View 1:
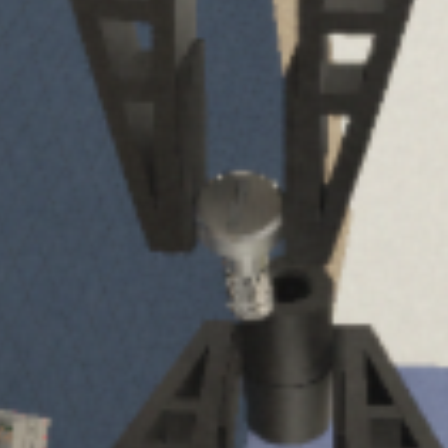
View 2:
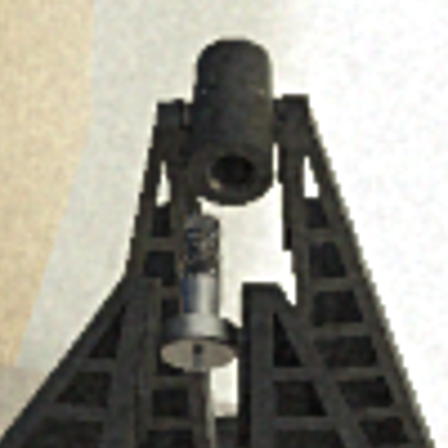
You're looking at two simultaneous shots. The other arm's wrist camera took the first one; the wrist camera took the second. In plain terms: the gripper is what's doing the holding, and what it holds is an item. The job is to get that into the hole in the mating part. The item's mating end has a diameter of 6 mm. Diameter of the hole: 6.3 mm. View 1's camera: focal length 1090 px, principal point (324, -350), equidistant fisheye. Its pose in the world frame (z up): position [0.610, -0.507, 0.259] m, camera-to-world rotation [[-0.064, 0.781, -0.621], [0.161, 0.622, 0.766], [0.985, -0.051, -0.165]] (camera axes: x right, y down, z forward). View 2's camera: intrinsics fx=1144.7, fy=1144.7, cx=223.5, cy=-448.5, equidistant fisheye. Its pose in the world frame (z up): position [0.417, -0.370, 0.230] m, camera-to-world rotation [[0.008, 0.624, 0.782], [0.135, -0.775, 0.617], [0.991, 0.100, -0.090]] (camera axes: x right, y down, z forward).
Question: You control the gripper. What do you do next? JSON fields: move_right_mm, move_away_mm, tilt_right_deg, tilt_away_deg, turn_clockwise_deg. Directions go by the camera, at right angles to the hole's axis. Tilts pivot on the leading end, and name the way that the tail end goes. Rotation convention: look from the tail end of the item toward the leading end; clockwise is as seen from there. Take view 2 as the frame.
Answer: {"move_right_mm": 3.8, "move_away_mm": -7.8, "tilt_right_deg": -1, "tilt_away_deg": -15, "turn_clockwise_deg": 0}
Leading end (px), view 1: (250, 304)
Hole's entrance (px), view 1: (286, 285)
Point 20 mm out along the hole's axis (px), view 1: (285, 177)
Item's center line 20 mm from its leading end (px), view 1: (241, 221)
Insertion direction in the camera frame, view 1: [-0.01, 0.99, 0.14]
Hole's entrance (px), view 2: (231, 174)
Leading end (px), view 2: (203, 221)
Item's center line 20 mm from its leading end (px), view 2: (199, 332)
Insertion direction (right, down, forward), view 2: [0.02, -0.14, 0.99]
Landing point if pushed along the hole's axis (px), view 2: (204, 210)
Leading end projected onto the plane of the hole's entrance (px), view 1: (251, 317)

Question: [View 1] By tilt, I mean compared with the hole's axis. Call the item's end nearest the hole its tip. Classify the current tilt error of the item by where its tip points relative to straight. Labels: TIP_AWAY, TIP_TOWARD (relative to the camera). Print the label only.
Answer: TIP_AWAY

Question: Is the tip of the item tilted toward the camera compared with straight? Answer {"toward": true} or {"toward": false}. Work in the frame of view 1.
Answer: {"toward": false}
